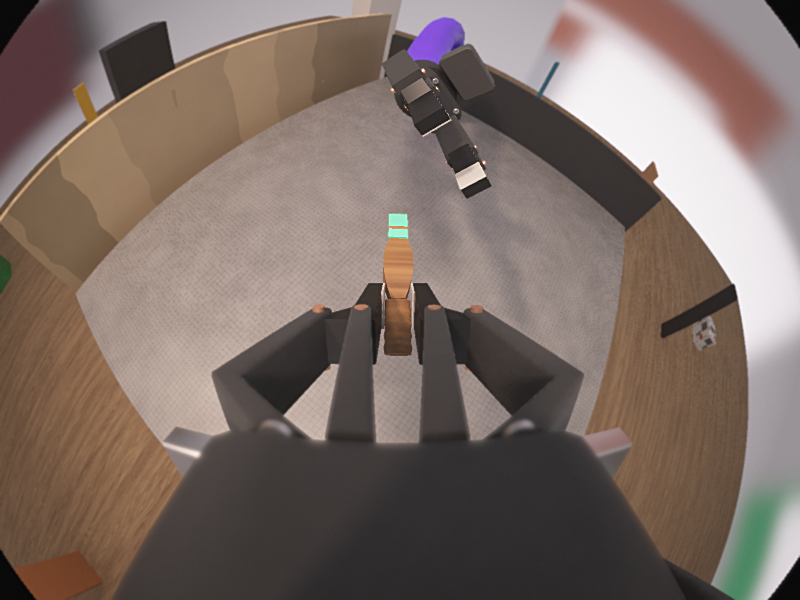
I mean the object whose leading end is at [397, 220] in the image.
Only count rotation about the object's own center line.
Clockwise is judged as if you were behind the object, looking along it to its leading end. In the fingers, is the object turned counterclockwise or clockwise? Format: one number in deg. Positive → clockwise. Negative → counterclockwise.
3

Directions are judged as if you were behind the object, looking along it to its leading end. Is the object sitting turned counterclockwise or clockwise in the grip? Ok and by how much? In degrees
3 degrees clockwise
